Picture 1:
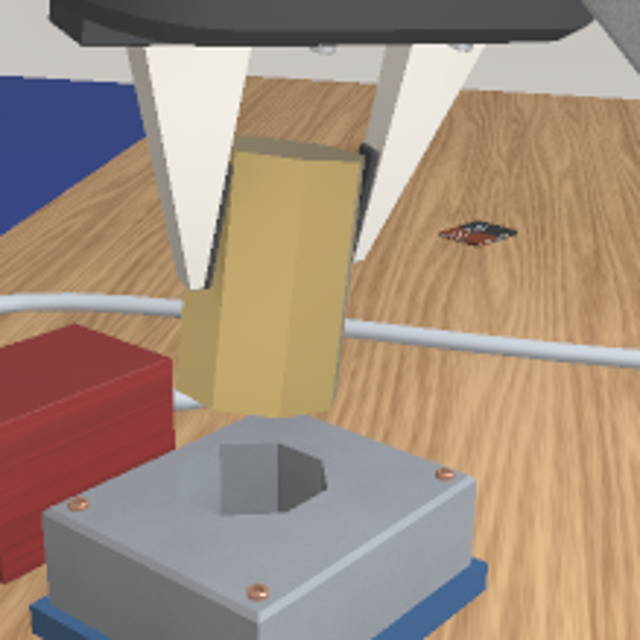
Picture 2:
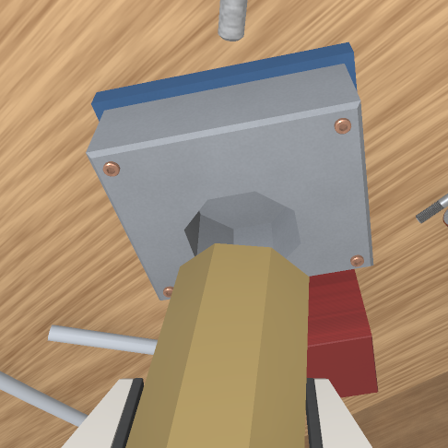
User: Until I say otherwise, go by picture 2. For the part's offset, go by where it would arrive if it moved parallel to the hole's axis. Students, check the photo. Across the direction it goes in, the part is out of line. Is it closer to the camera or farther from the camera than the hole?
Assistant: Closer

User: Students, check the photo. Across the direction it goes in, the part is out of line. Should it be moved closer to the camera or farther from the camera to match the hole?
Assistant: Farther

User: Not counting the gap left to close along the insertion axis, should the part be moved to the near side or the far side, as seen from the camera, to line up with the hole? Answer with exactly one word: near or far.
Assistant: far

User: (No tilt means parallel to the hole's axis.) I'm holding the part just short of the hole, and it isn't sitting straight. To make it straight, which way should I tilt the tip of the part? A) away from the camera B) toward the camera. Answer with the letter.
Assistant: A

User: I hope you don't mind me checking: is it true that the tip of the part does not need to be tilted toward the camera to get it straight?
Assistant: Yes

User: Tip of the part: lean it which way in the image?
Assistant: Left

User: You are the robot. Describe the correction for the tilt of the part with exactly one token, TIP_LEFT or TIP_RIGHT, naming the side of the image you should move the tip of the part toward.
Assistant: TIP_LEFT
